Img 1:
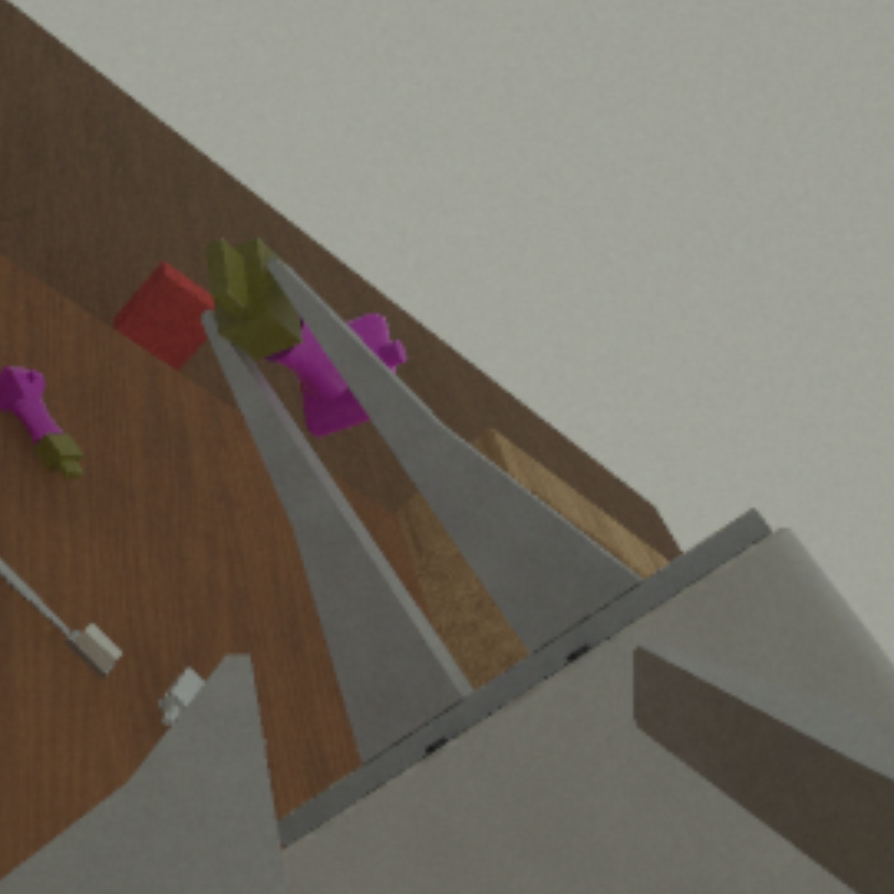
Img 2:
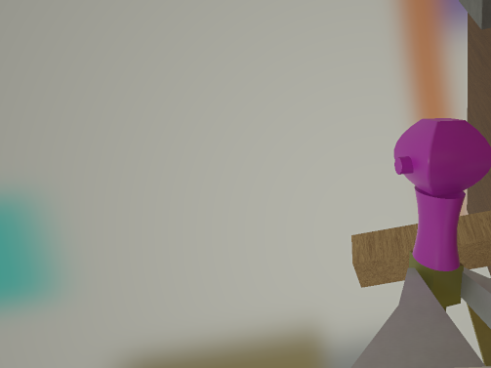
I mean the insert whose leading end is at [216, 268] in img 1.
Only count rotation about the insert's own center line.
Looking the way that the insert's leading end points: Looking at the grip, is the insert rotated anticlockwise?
yes

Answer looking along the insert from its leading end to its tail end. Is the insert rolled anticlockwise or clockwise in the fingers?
clockwise
